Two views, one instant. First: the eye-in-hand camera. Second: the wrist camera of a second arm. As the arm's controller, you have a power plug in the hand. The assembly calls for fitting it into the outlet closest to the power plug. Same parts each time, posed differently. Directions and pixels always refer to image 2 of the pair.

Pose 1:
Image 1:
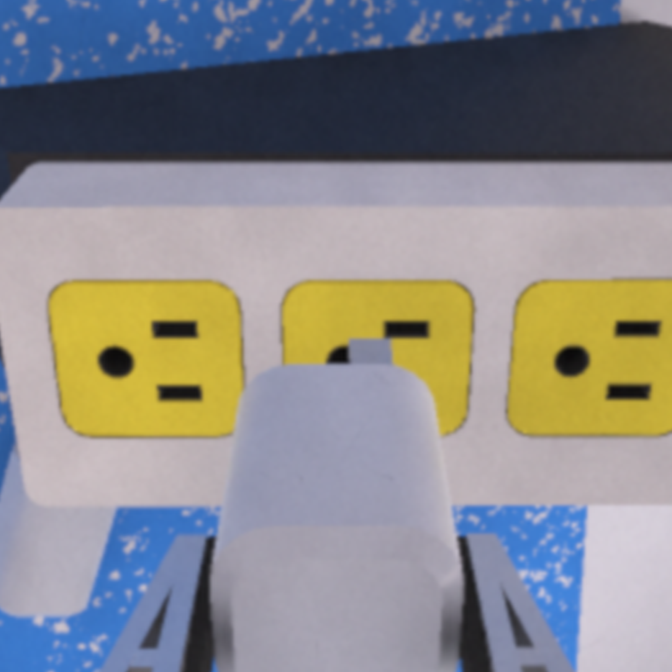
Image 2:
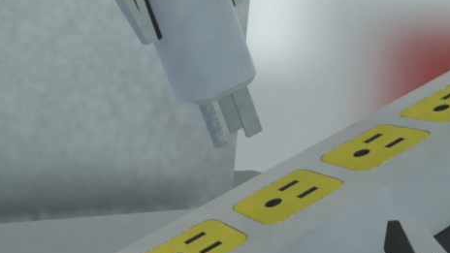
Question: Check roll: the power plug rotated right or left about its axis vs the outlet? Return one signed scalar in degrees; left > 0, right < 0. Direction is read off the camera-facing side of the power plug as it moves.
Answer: 0
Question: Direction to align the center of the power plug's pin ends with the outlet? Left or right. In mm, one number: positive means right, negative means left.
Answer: +10.6

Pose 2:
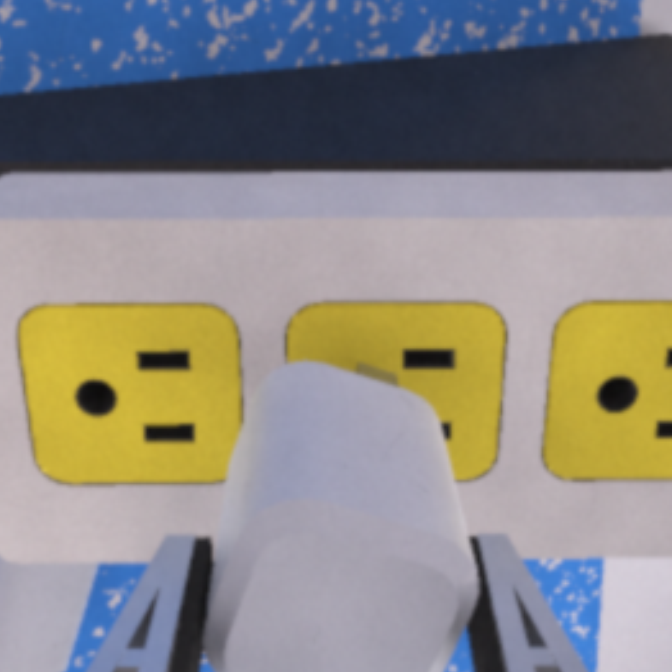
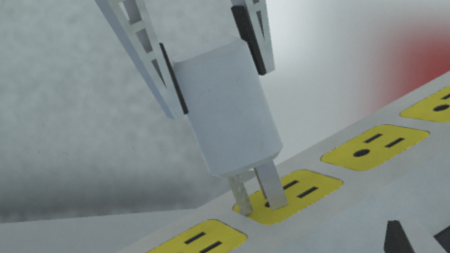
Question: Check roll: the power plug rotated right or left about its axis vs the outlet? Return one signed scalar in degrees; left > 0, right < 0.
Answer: +20
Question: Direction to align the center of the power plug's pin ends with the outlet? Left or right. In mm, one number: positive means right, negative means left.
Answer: +9.3

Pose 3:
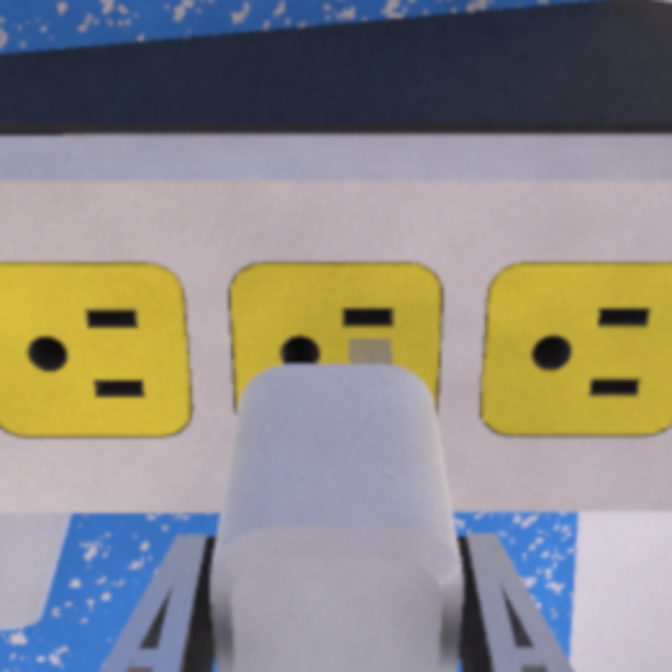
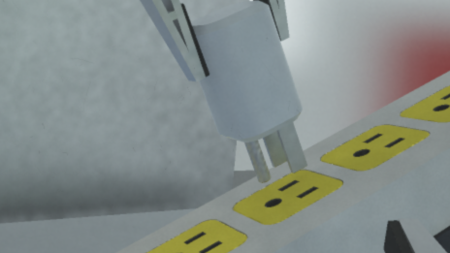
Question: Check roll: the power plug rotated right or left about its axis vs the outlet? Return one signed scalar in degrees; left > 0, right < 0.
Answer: 0
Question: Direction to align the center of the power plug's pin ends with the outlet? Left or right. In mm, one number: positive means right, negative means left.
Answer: 0.0

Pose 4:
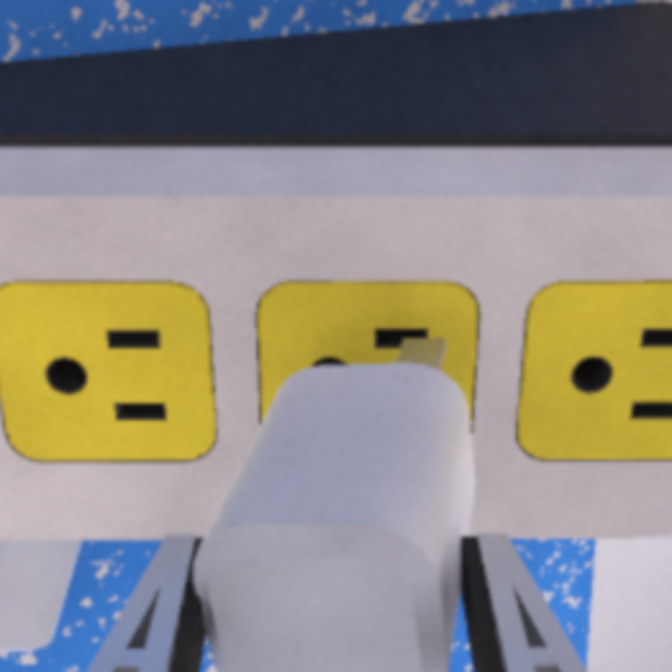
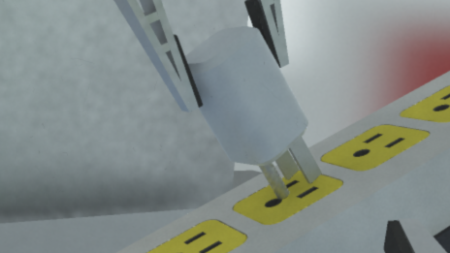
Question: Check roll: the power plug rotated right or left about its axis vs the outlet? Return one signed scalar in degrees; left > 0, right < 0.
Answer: -7
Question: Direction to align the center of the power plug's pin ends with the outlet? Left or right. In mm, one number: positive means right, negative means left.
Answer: -4.0

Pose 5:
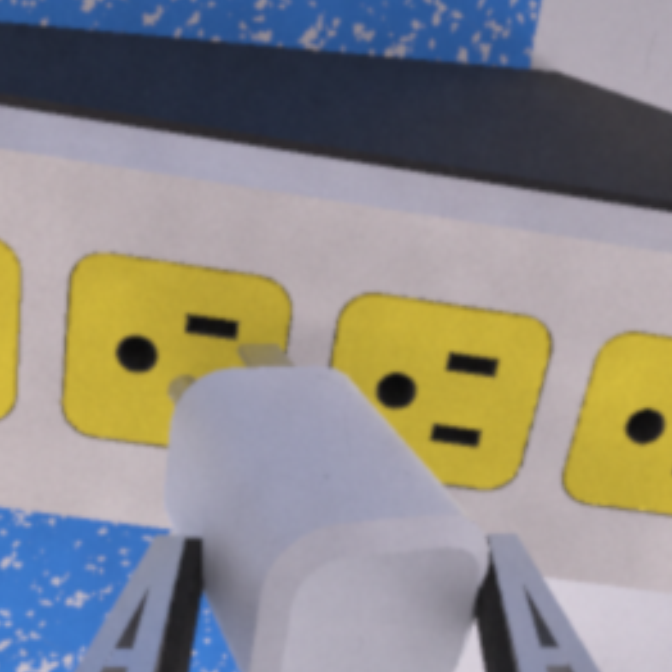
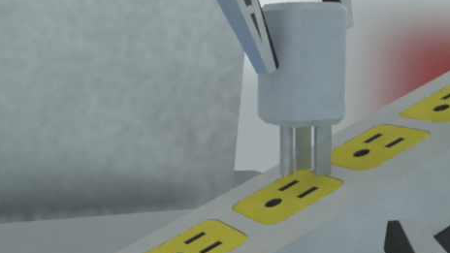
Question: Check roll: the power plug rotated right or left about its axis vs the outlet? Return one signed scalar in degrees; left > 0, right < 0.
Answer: 0
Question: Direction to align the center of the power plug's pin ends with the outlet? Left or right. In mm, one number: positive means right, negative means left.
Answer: -7.3

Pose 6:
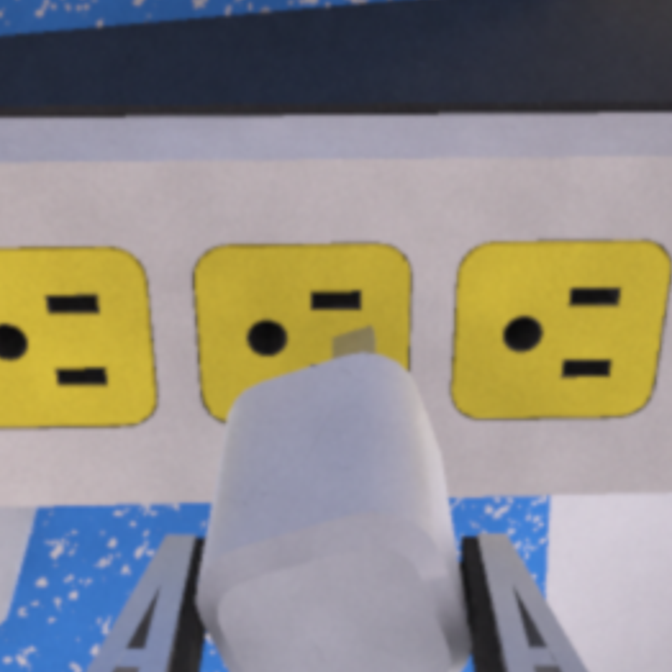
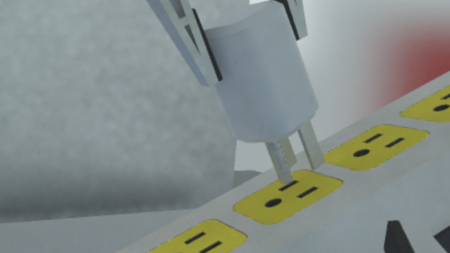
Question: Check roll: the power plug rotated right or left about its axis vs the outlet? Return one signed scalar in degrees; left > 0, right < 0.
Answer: -19
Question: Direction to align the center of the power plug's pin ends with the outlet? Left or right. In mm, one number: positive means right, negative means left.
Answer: -6.0
